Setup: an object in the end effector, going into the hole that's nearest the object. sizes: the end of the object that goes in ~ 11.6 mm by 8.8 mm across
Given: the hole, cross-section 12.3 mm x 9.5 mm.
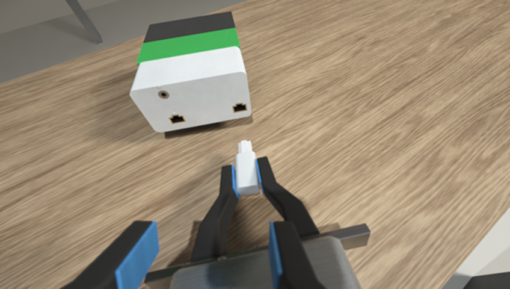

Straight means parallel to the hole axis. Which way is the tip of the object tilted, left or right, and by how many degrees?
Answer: Right, 4 degrees

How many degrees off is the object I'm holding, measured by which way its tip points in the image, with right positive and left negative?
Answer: 4°

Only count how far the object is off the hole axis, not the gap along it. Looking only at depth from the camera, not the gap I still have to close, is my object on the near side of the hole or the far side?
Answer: It's on the far side.

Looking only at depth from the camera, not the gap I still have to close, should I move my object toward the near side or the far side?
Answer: Toward the near side.
